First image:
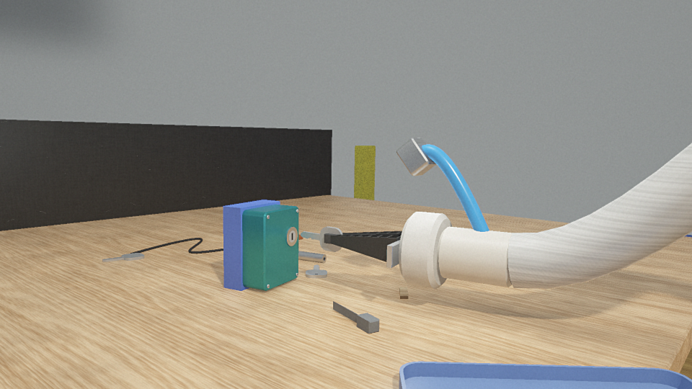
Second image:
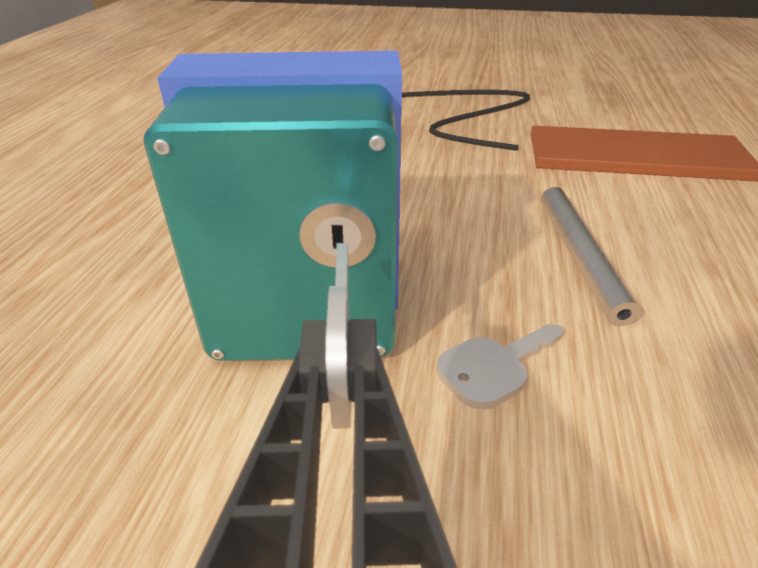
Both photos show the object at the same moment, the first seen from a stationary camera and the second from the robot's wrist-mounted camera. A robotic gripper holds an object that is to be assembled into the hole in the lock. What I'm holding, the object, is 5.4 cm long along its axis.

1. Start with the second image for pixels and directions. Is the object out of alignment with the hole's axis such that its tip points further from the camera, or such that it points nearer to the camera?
nearer

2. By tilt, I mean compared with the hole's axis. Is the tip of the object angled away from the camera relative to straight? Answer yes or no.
no

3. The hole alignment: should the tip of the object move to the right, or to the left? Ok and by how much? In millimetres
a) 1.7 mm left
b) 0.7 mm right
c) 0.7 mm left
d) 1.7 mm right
a

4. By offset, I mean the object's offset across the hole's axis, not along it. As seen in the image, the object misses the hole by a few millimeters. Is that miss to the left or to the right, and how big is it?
To the right, 1.7 mm

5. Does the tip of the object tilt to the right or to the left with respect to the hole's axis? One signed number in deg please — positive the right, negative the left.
-0.7

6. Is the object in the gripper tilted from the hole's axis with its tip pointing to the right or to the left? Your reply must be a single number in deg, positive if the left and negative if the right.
0.7

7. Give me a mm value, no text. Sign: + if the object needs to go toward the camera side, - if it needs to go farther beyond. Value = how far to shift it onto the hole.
-3.5

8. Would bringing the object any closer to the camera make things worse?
Yes
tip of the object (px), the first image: [301, 234]
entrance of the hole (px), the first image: [292, 236]
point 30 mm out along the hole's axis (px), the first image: [314, 239]
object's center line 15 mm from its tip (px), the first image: [312, 236]
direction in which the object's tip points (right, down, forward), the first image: [-0.88, -0.10, 0.46]
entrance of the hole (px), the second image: [337, 236]
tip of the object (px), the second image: [343, 248]
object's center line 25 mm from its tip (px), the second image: [341, 309]
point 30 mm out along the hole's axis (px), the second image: [333, 301]
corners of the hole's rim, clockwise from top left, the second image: [331, 224], [342, 224], [344, 248], [333, 248]
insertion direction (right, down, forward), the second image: [-0.03, -0.62, 0.79]
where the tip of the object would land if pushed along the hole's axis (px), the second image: [344, 227]
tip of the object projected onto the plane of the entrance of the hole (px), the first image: [293, 233]

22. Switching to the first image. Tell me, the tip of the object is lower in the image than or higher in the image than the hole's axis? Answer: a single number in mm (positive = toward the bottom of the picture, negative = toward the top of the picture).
-3.7

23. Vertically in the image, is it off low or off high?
High
